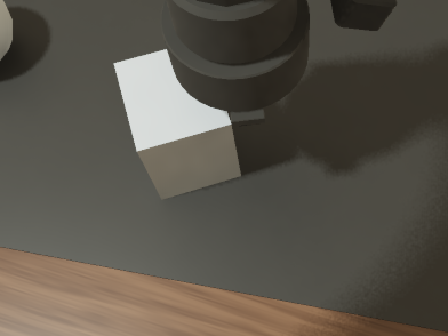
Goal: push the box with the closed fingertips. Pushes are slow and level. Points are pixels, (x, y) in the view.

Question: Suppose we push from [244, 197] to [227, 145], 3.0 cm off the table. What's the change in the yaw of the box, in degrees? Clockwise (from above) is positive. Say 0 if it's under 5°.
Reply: -31

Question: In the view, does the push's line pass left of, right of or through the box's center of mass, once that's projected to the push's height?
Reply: Right of it

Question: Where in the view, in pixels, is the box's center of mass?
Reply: [181, 123]

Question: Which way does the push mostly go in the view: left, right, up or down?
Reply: up
